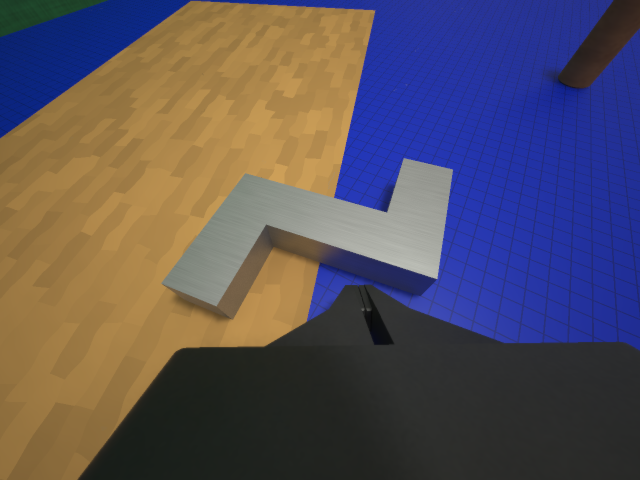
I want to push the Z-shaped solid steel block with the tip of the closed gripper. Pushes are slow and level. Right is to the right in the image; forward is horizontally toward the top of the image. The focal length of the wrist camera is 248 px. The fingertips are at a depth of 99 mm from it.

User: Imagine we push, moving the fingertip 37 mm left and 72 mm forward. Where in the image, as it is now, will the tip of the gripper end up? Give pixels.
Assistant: (279, 169)

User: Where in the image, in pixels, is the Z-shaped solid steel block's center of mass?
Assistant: (327, 230)

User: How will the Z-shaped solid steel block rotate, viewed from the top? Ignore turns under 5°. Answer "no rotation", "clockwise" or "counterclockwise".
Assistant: clockwise

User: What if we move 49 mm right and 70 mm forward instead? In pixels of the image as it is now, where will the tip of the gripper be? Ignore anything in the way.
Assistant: (437, 170)
